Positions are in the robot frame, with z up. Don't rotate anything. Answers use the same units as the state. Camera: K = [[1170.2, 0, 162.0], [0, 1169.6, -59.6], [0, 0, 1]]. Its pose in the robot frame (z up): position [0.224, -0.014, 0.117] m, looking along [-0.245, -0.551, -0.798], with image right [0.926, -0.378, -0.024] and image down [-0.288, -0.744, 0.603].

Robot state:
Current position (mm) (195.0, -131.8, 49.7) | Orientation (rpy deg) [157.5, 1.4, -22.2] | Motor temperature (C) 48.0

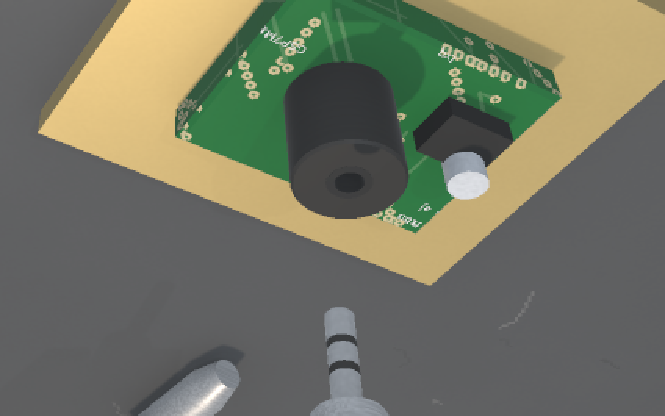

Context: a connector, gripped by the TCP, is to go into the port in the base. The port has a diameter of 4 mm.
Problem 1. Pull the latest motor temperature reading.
48.0 C

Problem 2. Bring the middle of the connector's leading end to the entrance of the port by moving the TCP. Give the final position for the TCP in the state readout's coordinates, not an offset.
(198.1, -132.9, 29.6)
